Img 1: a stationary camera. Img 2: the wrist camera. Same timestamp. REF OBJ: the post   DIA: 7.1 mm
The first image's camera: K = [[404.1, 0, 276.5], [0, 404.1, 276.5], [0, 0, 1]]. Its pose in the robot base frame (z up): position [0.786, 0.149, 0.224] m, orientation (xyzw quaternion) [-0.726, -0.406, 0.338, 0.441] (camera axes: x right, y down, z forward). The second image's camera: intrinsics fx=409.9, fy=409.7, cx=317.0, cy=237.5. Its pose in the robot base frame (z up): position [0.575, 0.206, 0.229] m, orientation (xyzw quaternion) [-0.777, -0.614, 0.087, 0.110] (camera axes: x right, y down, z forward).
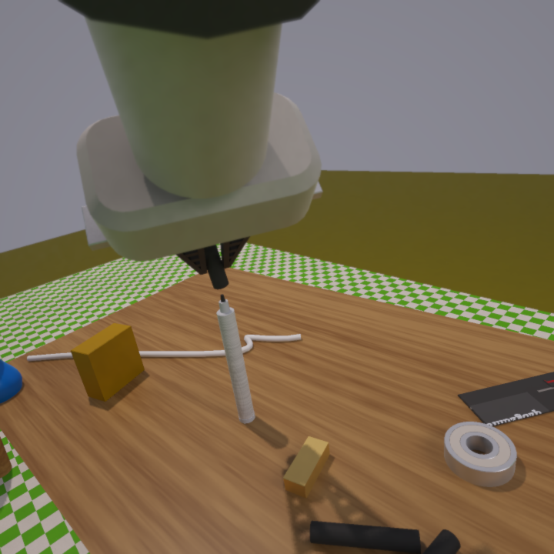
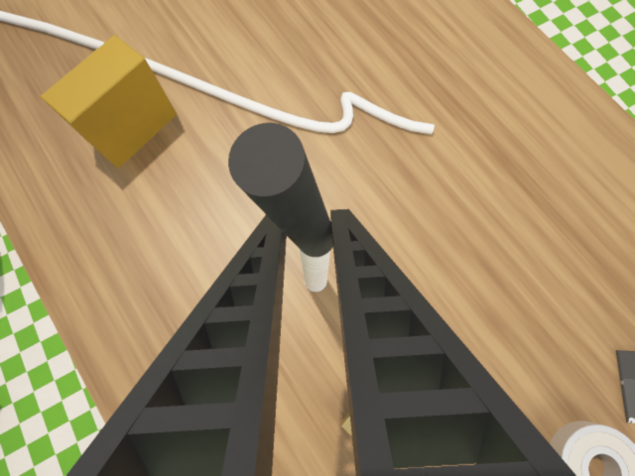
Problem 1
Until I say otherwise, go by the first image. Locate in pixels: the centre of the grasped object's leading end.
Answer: (221, 285)

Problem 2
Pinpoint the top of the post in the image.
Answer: (221, 294)

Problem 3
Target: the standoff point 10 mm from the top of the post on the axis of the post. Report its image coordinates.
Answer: (219, 281)

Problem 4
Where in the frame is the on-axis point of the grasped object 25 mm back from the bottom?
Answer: (209, 252)

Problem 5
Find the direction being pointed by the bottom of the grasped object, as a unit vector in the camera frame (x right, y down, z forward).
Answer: [0.22, 0.85, 0.48]

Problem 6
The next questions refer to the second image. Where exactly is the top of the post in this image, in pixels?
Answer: (314, 216)

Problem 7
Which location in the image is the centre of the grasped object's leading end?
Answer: (316, 238)

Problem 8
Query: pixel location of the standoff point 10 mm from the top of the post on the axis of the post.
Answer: (313, 205)

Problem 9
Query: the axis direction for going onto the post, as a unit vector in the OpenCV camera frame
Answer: [0.00, 0.28, 0.96]

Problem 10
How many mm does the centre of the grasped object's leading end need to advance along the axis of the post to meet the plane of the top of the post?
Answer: 11 mm

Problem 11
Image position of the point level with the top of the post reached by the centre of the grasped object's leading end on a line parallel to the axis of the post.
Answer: (316, 248)

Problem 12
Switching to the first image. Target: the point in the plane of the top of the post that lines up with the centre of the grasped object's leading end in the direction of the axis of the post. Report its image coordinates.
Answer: (224, 300)

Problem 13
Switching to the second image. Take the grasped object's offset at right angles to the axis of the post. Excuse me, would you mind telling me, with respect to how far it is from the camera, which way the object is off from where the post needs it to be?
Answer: Too near the camera

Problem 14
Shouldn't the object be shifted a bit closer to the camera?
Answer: No

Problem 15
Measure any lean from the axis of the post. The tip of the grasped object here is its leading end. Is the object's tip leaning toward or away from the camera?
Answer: It's leaning away from the camera.

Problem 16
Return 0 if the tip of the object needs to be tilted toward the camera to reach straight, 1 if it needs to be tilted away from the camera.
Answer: 0

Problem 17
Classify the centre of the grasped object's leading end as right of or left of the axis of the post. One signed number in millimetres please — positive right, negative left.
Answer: 0

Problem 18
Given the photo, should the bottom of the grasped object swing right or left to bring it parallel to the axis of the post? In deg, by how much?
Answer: Left, 7°

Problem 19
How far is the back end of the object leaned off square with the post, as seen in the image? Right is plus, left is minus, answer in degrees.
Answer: -7°

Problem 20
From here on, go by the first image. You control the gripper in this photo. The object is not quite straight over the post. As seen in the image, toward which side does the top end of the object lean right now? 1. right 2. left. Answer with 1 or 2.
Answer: 2
